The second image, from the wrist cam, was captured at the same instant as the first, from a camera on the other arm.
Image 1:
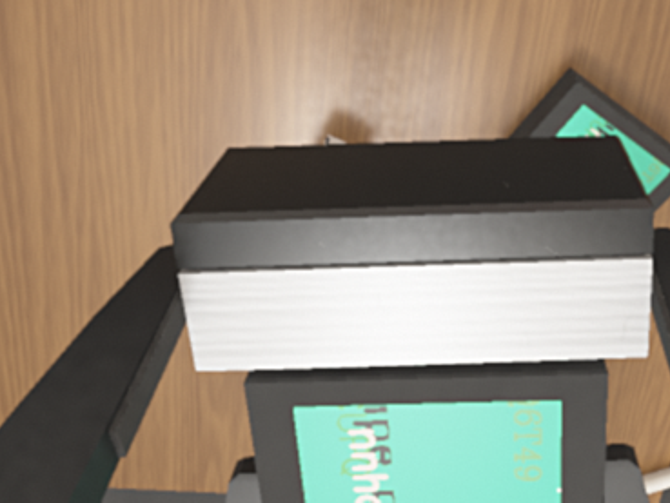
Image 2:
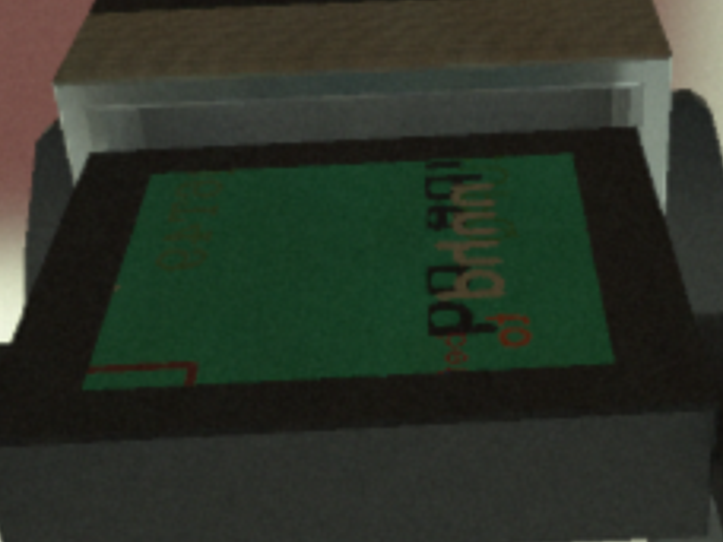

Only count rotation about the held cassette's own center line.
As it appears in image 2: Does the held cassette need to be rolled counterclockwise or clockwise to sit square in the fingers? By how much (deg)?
0°
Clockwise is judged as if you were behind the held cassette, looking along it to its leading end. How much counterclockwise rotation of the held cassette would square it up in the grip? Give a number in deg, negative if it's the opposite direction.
0
